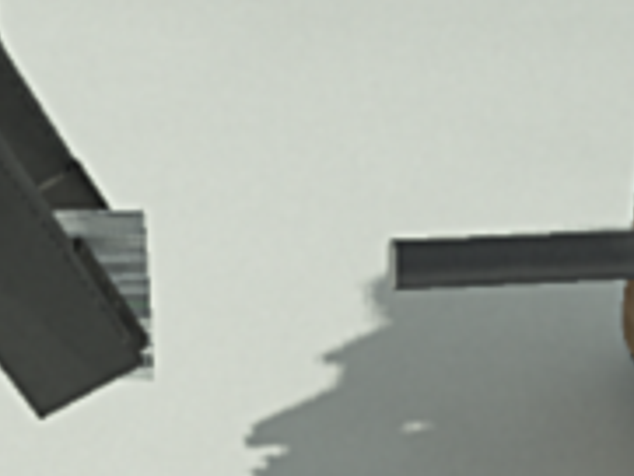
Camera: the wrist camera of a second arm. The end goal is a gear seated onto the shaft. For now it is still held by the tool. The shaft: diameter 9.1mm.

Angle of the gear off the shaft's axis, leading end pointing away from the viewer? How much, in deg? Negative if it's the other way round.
0
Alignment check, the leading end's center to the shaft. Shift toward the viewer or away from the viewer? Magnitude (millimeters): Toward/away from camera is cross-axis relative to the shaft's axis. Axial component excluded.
Can't tell exactly from this view: probably between 15.0 mm toward and 1.0 mm toward. I'd look again from closer, or from another side.
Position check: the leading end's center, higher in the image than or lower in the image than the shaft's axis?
lower
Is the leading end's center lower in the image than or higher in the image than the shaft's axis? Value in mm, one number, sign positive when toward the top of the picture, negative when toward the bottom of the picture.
-3.1
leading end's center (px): (148, 294)
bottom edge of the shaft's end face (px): (392, 291)
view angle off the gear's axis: 88 degrees
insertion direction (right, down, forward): [0.99, -0.06, 0.13]
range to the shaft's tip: 27.0 cm
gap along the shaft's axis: 41.7 mm
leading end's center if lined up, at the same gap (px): (148, 276)
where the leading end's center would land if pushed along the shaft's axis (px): (386, 283)
